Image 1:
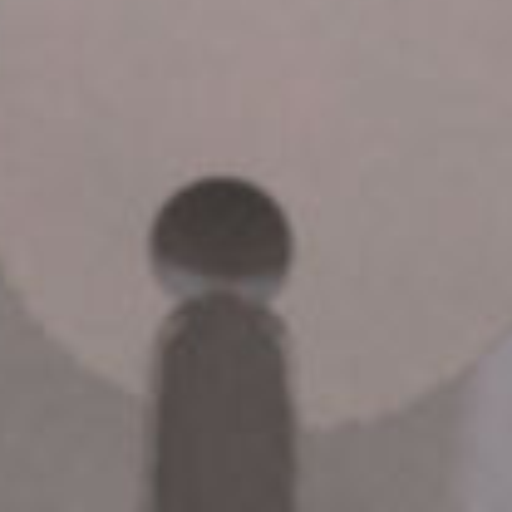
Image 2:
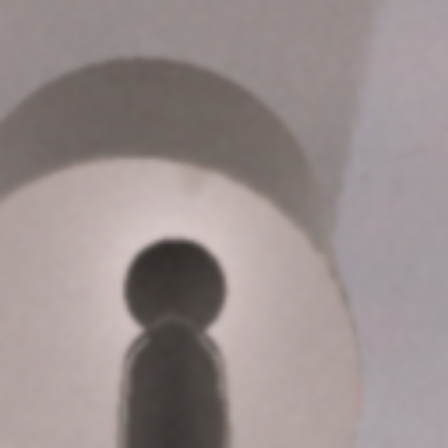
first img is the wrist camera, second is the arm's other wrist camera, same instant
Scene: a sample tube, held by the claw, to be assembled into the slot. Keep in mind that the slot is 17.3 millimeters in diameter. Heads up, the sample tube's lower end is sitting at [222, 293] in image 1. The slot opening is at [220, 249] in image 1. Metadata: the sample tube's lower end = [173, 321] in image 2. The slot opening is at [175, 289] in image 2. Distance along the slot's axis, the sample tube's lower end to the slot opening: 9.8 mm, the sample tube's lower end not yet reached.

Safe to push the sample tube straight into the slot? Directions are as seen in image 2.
Yes. It's lined up and straight, so guide it straight in.
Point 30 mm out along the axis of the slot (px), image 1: [220, 398]
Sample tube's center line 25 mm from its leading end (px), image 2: [173, 422]
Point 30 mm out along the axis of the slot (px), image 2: [175, 401]
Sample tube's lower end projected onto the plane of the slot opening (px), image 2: [173, 288]
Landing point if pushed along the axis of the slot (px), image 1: [222, 249]
